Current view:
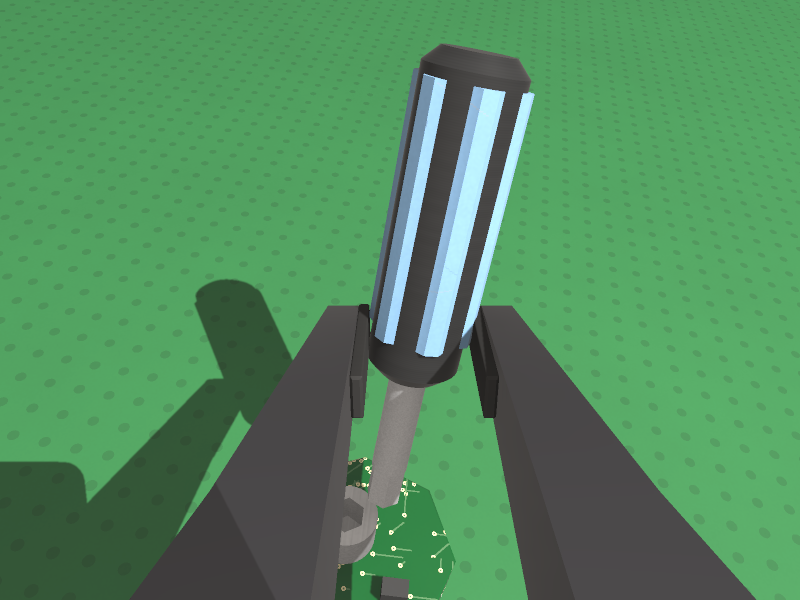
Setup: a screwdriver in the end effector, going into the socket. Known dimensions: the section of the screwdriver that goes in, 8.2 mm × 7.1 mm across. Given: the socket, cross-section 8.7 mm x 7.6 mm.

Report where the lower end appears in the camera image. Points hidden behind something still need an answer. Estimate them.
(382, 497)
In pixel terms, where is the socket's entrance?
(346, 514)
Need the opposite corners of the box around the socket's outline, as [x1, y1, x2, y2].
[330, 498, 363, 531]
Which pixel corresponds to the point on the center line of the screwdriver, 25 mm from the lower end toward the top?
(400, 411)
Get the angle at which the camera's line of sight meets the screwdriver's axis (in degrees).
48.4°
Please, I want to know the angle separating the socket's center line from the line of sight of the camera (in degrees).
25.1°
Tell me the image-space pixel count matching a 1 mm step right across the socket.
4.2
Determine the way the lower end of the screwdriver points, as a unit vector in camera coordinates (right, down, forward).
[-0.18, 0.89, 0.41]
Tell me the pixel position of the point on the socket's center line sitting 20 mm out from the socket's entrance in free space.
(350, 473)
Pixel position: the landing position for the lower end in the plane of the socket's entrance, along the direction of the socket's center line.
(381, 502)
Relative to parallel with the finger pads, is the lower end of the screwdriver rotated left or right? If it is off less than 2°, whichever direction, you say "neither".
left
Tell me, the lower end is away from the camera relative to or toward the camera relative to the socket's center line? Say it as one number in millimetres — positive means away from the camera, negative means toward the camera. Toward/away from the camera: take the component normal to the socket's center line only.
4.1
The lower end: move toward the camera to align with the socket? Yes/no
yes
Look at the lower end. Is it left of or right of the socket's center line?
right
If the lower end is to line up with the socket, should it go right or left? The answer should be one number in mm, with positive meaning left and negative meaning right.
7.8
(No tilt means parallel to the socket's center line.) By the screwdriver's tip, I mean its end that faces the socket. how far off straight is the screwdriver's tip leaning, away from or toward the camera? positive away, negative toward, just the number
-21.4°
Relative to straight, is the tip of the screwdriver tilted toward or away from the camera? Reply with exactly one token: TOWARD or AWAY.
TOWARD
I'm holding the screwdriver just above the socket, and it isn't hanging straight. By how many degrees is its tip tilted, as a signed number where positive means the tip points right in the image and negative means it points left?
-3.2°
